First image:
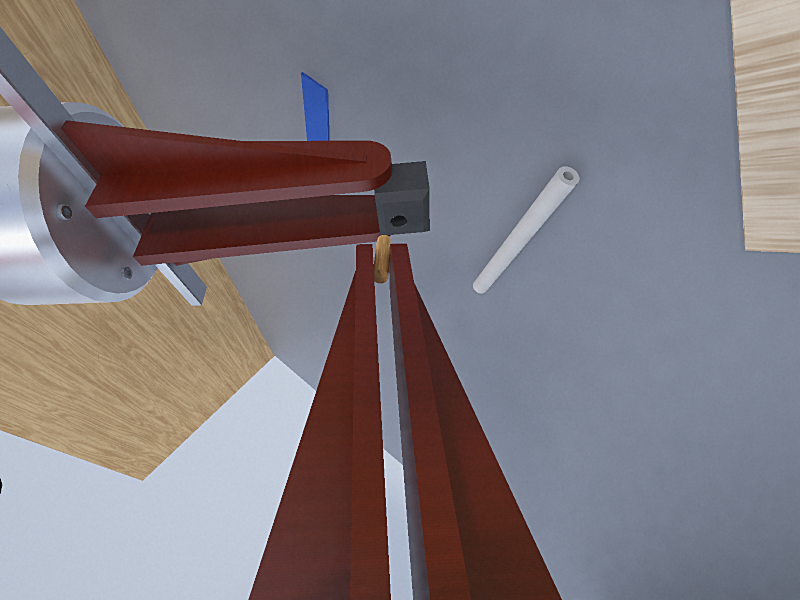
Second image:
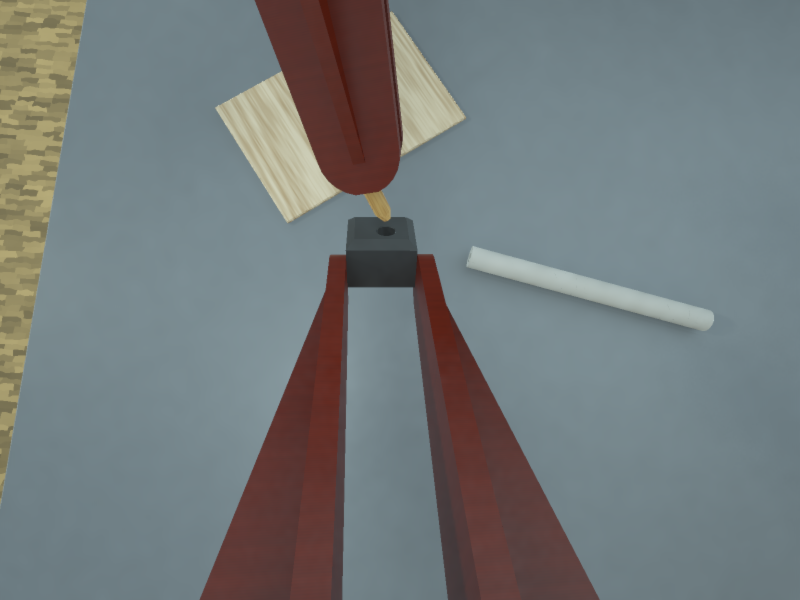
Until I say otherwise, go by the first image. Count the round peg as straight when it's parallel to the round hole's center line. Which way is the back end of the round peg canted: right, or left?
It's canted left.

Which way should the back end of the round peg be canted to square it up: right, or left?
It should be canted right.

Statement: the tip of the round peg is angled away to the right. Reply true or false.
true

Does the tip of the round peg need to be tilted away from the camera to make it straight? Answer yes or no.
no

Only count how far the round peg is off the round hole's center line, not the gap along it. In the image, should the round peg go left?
No

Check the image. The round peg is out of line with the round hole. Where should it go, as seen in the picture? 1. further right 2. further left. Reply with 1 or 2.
1

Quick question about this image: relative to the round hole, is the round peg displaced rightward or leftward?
It's displaced leftward.
